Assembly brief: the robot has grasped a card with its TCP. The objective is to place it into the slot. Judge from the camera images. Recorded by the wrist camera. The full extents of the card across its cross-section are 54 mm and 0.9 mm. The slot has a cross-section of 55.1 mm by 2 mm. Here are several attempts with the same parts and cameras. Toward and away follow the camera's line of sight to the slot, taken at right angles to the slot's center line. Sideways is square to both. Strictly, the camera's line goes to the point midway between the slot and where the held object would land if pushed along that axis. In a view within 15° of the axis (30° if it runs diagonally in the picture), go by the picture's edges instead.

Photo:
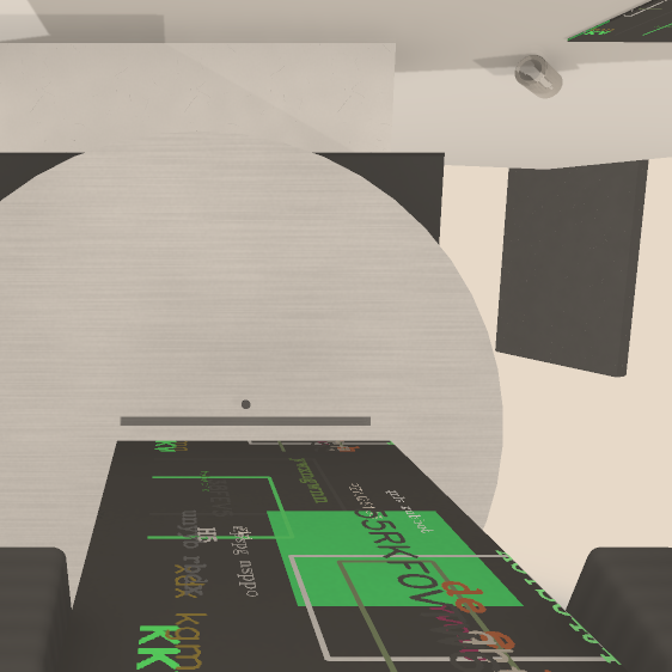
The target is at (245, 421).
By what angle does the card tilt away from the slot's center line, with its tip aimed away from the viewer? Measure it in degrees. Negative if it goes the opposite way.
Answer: 0.0

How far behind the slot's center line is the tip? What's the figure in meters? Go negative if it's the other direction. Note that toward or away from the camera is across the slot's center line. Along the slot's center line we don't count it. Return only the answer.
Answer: 0.000

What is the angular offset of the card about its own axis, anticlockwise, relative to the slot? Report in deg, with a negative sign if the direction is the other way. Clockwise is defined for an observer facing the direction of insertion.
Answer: 0.0
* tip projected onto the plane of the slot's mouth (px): (245, 421)

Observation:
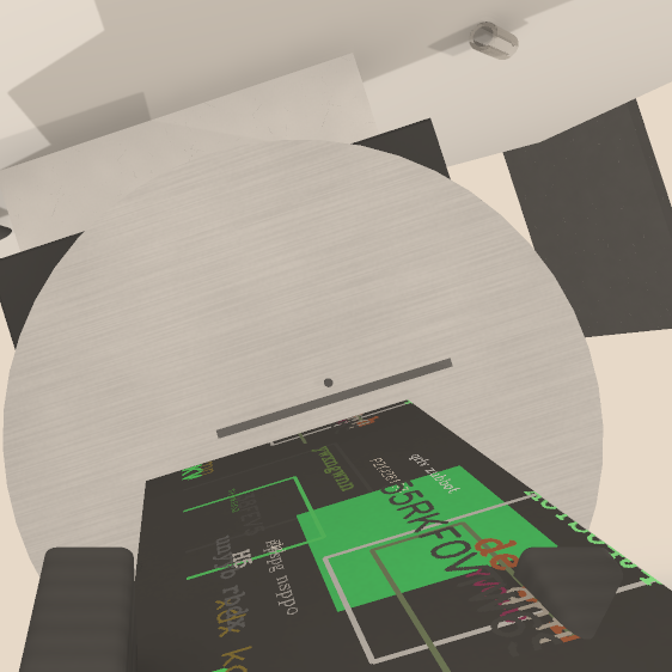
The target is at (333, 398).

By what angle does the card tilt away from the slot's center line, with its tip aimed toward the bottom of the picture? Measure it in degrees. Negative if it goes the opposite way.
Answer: -8.5

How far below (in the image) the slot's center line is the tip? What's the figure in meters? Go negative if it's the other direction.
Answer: 0.007

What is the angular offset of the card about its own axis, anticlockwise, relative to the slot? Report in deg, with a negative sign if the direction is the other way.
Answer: 0.2
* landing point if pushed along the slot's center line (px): (266, 427)

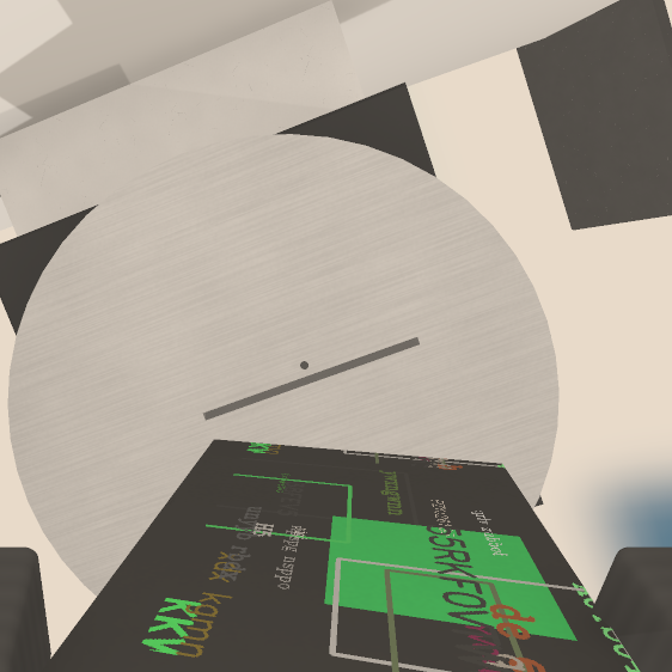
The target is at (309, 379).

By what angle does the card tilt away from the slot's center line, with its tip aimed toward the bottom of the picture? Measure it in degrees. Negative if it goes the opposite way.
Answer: 1.0

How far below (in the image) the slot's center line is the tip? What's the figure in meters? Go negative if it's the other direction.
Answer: 0.007

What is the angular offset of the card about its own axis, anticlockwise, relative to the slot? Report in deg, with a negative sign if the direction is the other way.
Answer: -21.0
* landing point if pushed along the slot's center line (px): (321, 406)
